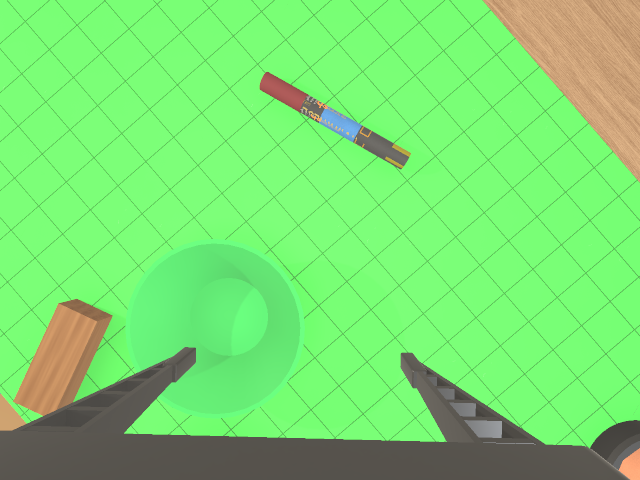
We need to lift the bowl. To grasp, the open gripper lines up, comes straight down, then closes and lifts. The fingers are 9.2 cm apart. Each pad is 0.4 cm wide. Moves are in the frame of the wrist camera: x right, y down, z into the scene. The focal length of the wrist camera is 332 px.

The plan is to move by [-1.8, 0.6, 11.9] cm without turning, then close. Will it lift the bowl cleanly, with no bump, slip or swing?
No

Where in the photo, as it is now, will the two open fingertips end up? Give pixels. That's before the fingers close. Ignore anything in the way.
[229, 312] and [342, 314]

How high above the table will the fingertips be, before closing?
2.5 cm

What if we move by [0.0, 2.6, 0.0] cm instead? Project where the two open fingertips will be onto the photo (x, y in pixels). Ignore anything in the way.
[196, 412] and [400, 417]

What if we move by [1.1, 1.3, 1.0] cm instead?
[227, 374] and [418, 379]

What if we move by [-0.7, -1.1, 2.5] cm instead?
[201, 318] and [375, 322]

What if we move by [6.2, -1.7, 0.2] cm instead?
[334, 315] and [536, 320]
